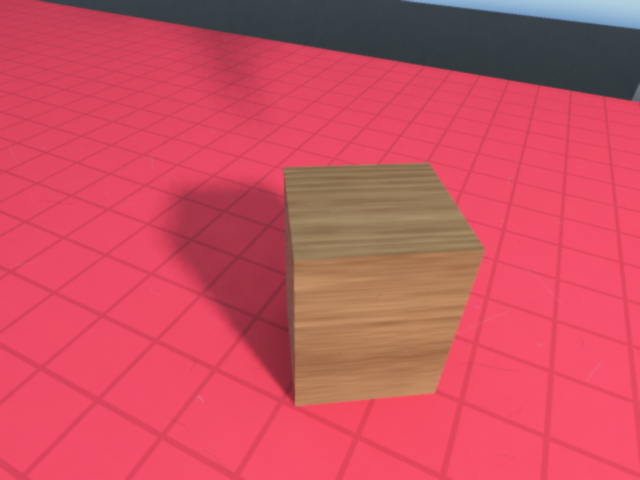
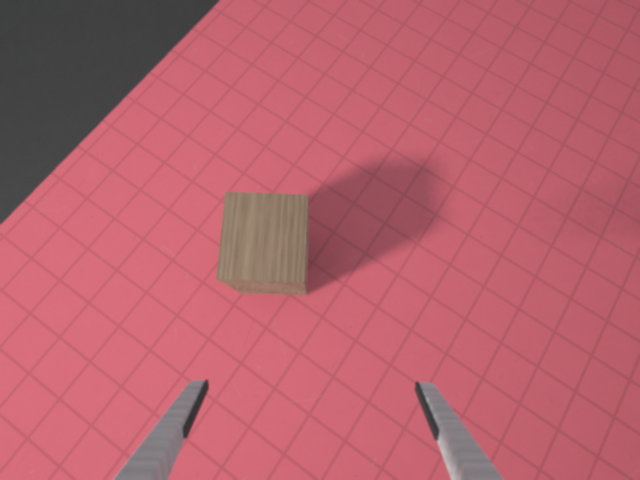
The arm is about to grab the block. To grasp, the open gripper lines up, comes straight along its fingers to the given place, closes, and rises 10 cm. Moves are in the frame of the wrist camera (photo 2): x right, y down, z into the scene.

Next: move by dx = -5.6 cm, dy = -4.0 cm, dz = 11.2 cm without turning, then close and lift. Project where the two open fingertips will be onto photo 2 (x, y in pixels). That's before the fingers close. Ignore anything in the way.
(179, 259) and (291, 261)

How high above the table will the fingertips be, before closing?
5.1 cm

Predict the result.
A finger hits the block on the way in.
